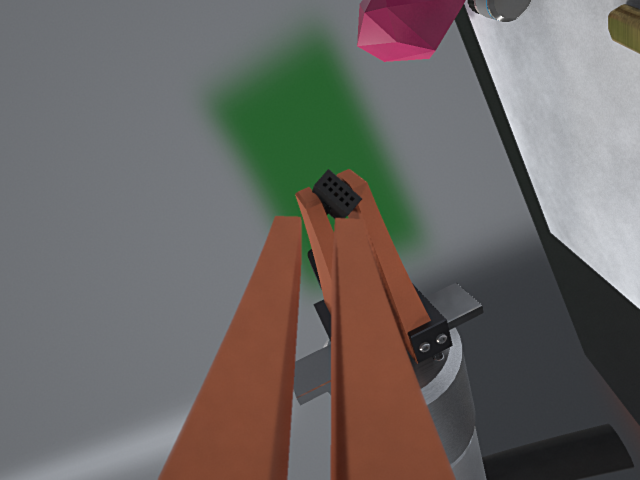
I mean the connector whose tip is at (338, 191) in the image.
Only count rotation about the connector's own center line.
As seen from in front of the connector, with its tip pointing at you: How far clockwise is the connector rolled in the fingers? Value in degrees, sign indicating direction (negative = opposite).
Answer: -24
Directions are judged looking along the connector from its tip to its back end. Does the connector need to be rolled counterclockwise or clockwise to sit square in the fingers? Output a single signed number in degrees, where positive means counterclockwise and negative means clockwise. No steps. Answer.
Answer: -24
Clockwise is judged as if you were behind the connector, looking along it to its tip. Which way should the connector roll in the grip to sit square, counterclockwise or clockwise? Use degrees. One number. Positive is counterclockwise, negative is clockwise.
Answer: 24
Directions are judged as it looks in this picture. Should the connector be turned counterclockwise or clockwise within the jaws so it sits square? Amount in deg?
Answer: Clockwise, 24°
